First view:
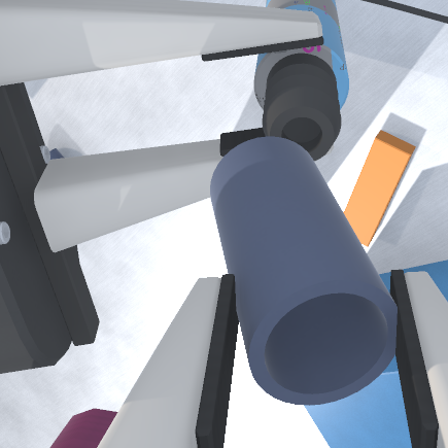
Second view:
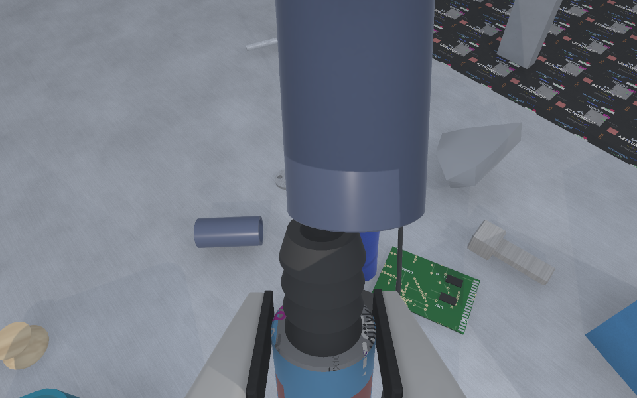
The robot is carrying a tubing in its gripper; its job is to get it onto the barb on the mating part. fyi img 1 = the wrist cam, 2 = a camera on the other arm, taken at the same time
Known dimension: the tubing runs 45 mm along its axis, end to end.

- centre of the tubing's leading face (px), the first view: (264, 185)
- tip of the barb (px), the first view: (301, 135)
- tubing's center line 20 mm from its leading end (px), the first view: (286, 242)
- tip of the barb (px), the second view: (322, 228)
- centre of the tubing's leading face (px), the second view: (355, 207)
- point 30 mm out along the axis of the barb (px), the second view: (320, 65)
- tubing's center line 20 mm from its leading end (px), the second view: (354, 77)
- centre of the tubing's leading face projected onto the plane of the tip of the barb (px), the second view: (353, 254)
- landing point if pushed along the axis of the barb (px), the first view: (267, 161)
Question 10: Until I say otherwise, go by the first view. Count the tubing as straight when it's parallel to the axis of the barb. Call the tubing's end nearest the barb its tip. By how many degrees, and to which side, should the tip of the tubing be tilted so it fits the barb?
13.4° to the right
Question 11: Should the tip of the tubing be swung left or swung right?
It should be swung right.
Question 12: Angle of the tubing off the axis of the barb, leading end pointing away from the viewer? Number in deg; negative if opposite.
3.3
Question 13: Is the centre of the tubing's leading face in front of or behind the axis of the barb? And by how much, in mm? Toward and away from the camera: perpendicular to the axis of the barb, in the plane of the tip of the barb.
behind, 7 mm
